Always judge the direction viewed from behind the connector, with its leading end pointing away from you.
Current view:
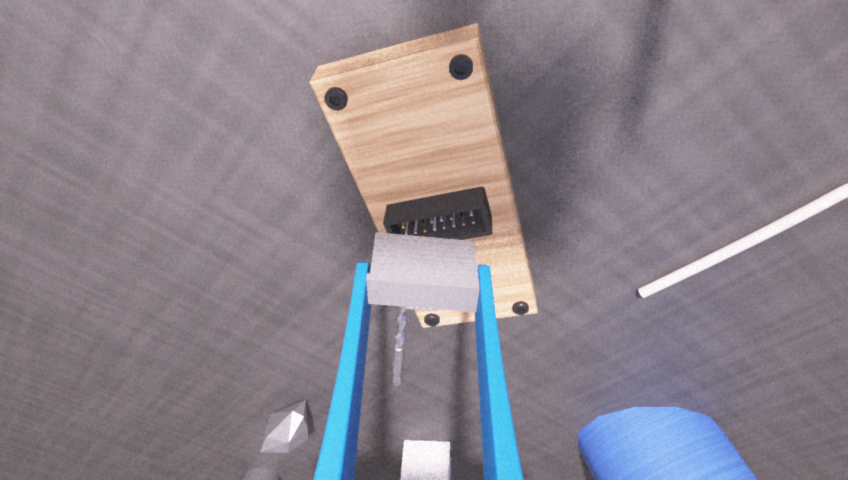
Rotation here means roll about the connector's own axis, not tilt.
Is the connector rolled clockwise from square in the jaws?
Yes

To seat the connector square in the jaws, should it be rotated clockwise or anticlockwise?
Anticlockwise
